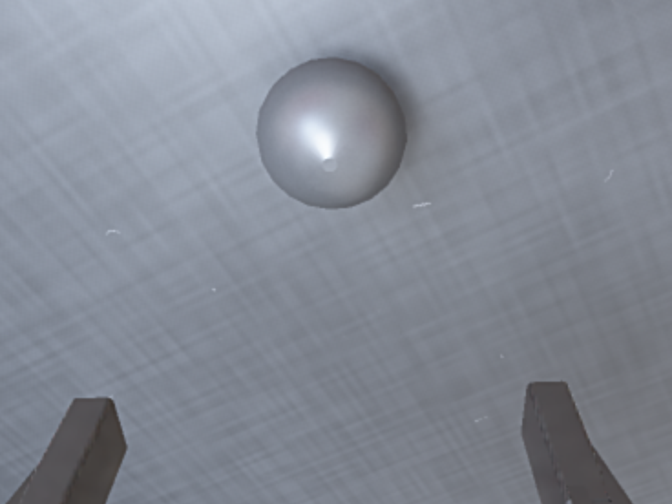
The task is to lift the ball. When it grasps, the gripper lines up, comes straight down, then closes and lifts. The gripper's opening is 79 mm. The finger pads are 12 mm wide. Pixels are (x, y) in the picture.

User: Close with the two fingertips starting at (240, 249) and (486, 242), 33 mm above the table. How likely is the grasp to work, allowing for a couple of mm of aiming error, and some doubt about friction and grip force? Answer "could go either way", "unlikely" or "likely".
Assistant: unlikely
